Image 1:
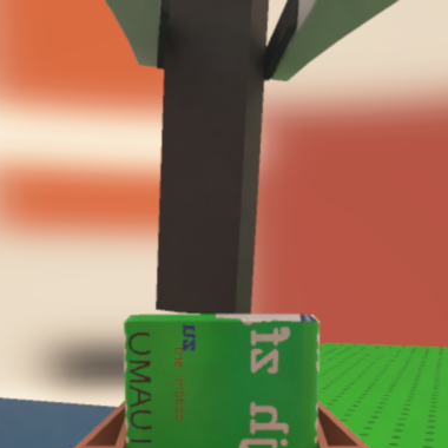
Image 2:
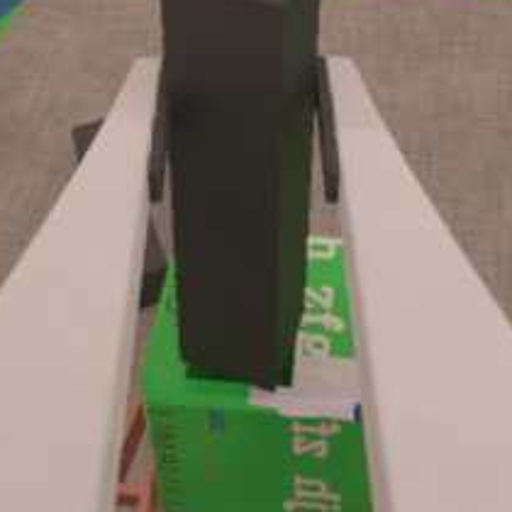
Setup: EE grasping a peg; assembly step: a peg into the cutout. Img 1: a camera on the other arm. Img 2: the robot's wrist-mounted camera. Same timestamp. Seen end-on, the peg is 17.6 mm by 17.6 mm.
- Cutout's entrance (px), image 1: [205, 316]
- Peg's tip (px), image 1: [205, 313]
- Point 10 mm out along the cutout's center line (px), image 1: [205, 270]
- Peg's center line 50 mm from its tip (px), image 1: [216, 75]
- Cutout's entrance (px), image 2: [244, 335]
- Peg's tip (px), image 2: [244, 335]
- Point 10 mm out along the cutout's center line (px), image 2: [241, 297]
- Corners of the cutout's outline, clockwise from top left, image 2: [202, 289], [300, 296], [292, 387], [184, 378]
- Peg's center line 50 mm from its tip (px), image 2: [244, 118]
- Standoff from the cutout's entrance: 0.7 mm
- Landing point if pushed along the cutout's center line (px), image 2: [244, 337]
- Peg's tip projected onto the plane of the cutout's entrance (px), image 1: [205, 316]
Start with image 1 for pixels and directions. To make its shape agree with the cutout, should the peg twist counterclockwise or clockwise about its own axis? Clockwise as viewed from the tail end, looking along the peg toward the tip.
Counterclockwise
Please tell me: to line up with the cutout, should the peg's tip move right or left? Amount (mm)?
Right, 0.1 mm
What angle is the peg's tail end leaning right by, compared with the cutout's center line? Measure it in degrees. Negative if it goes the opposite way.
+3
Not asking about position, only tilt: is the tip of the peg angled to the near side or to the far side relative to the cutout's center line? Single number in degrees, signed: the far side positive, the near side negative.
0
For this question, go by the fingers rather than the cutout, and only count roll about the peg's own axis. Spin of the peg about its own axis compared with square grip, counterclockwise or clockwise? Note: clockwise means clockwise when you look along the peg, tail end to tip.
Clockwise
